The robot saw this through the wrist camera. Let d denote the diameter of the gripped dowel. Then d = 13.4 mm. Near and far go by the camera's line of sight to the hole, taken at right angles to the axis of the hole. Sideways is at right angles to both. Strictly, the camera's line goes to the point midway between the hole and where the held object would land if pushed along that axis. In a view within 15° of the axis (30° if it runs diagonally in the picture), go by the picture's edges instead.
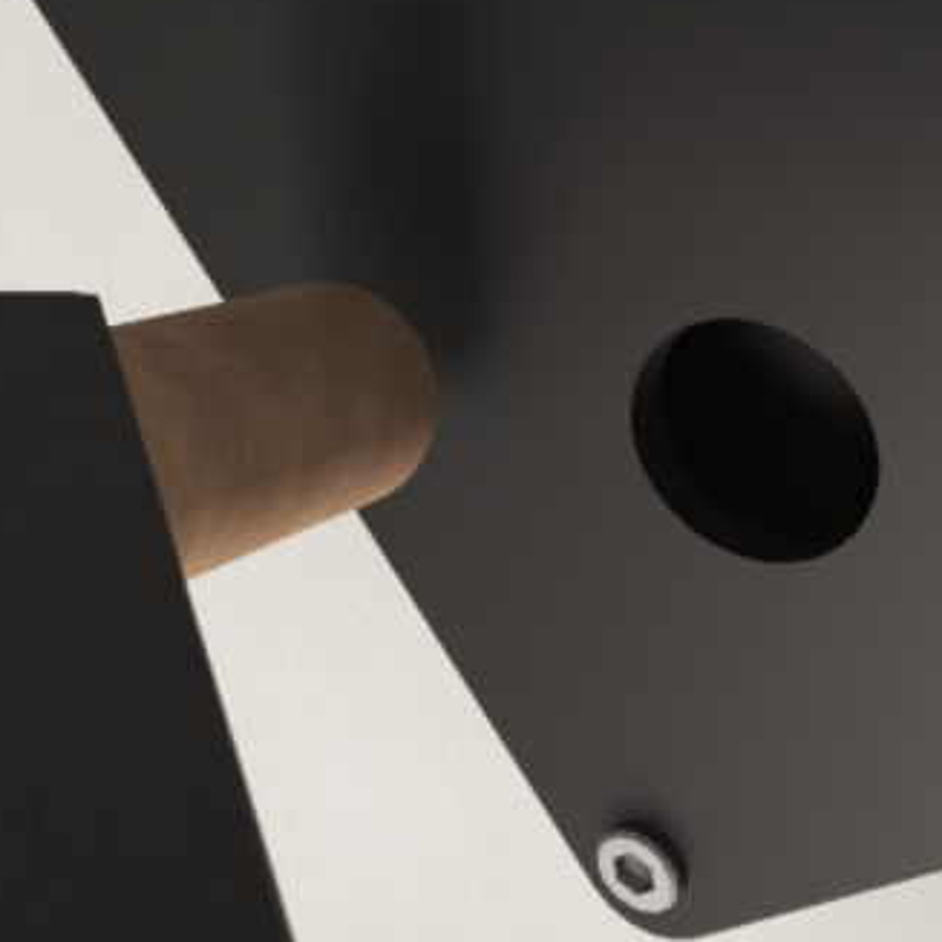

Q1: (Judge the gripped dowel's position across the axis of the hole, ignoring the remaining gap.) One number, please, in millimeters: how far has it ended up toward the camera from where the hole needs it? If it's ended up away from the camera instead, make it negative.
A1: -16.9 mm
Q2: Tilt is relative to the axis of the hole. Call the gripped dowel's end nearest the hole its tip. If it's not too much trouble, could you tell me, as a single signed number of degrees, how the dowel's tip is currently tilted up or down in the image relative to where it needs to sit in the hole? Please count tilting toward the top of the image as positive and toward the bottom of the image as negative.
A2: -4°
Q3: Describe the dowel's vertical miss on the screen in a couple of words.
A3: Too far up
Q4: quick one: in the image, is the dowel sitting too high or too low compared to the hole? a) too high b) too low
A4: a
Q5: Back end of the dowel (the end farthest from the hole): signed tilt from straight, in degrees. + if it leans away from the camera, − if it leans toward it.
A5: -18°
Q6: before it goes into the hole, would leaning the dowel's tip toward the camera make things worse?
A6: no
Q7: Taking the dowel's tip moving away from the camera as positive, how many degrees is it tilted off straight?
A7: 18°
